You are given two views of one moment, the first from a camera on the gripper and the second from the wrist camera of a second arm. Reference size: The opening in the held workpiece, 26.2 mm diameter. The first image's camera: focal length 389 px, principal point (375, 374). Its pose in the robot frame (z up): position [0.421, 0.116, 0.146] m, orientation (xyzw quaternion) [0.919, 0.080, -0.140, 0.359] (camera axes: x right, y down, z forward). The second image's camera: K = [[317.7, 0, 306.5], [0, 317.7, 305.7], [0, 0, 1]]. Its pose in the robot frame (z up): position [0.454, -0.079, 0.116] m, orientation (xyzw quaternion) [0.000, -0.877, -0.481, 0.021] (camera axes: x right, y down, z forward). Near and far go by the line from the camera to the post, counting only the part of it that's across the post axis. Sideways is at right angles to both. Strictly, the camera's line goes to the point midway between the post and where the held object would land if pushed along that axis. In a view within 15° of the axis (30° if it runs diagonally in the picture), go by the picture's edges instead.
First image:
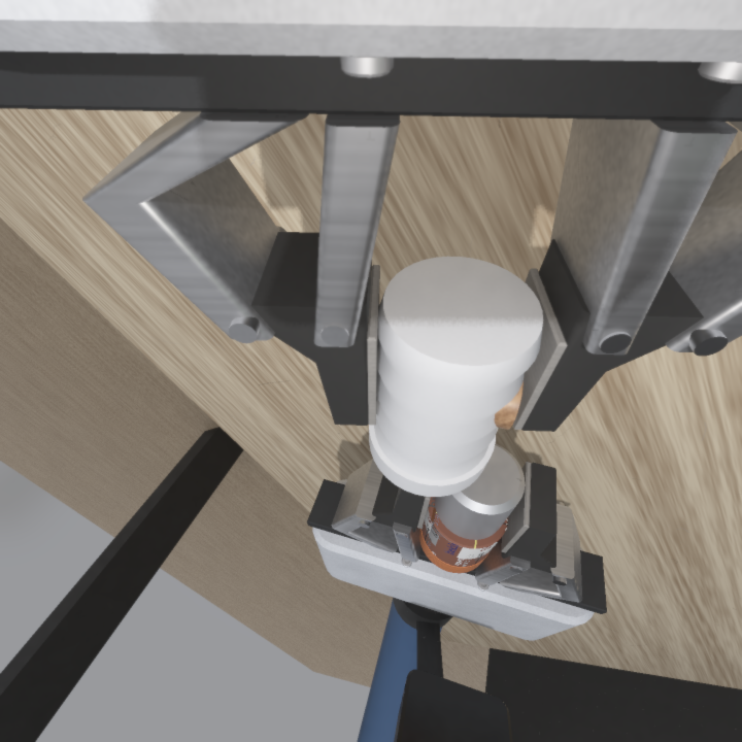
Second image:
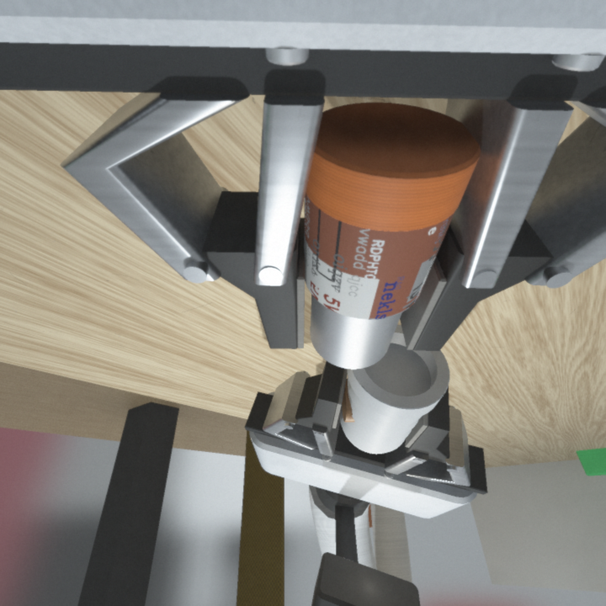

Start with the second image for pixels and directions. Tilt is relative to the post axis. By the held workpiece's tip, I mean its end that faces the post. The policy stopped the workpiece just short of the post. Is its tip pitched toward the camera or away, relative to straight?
Its tip is pitched away from the camera.
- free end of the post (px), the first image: (485, 471)
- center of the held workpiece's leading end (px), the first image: (428, 438)
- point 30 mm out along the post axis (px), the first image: (511, 418)
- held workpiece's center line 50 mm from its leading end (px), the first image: (459, 313)
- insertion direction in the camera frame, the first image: [-0.01, 0.64, 0.77]
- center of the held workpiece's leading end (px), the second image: (399, 361)
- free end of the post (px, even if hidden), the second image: (349, 337)
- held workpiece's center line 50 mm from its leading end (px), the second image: (372, 419)
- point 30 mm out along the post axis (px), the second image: (340, 380)
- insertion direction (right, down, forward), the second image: [0.02, -0.64, -0.76]
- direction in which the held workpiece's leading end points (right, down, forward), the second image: [0.03, -0.67, -0.74]
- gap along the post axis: 13.0 mm
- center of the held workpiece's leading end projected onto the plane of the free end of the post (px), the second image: (408, 341)
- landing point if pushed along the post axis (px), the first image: (423, 459)
